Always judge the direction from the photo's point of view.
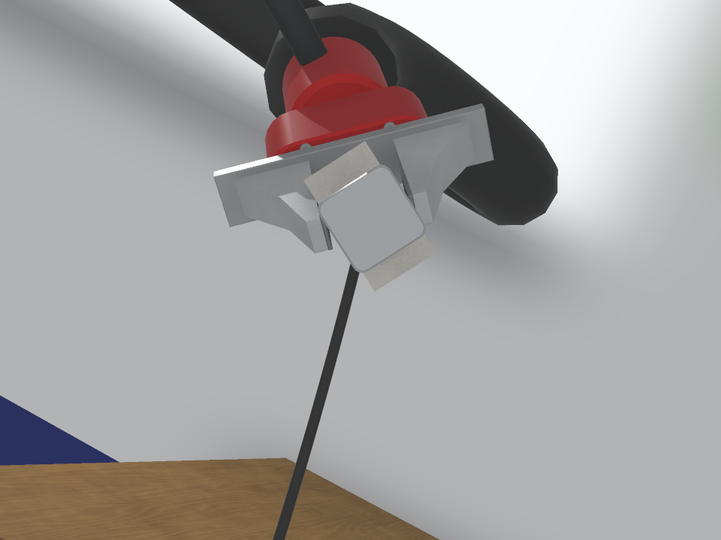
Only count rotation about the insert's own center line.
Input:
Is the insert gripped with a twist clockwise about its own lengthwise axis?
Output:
no
